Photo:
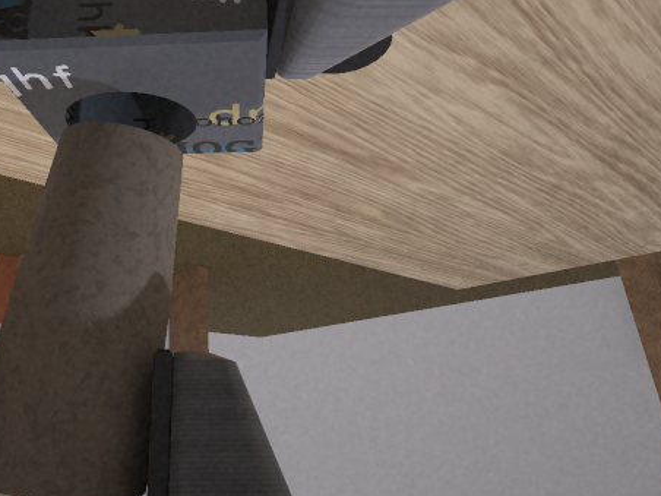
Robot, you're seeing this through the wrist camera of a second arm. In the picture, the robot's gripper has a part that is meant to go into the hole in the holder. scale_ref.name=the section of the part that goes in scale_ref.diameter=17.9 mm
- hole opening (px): (131, 123)
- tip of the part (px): (122, 148)
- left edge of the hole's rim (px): (65, 118)
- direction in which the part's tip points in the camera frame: [0.13, -0.94, 0.33]
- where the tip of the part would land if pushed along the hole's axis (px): (125, 101)
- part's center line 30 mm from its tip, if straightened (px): (109, 403)

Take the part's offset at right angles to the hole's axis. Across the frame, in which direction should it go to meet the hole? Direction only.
right

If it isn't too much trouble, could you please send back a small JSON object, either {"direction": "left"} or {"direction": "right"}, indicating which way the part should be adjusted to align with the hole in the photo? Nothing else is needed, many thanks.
{"direction": "right"}

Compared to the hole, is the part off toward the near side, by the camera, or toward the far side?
Toward the near side, 6.6 mm.

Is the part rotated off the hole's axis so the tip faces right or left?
right

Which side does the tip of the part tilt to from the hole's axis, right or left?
right
